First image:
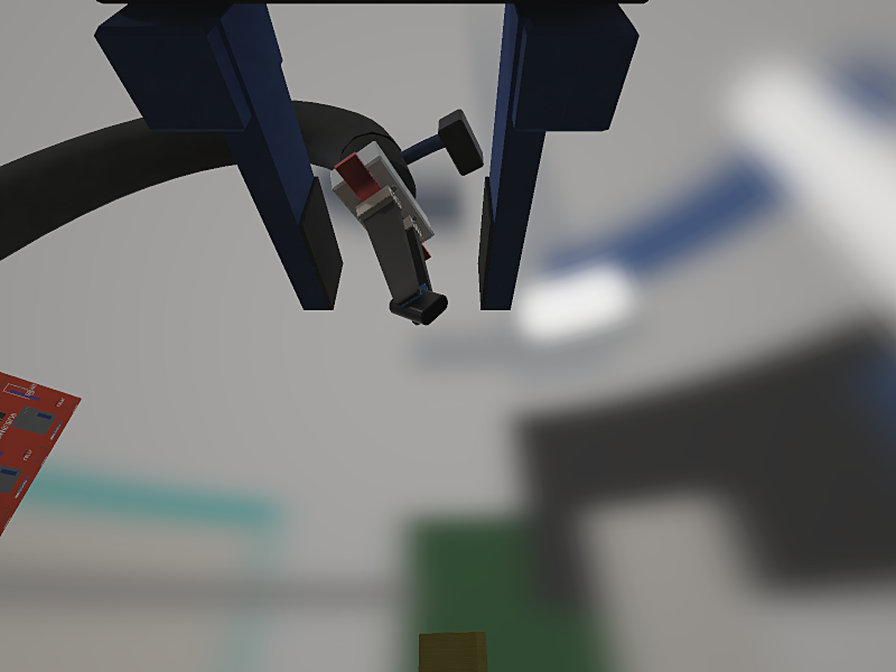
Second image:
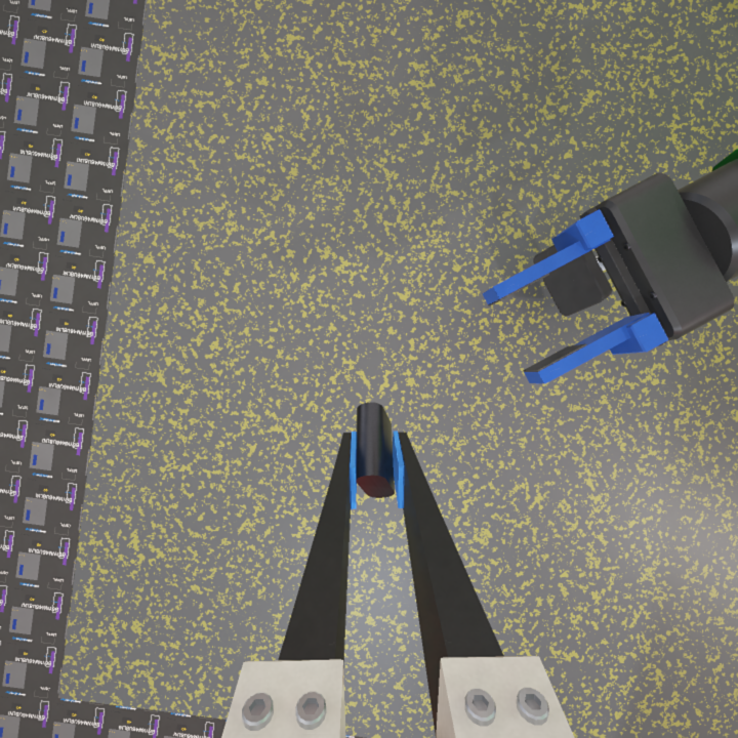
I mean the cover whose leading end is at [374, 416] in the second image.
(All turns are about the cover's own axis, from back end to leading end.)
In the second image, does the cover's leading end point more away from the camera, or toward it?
away
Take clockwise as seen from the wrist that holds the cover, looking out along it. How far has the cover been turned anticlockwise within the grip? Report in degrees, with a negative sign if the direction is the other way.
17
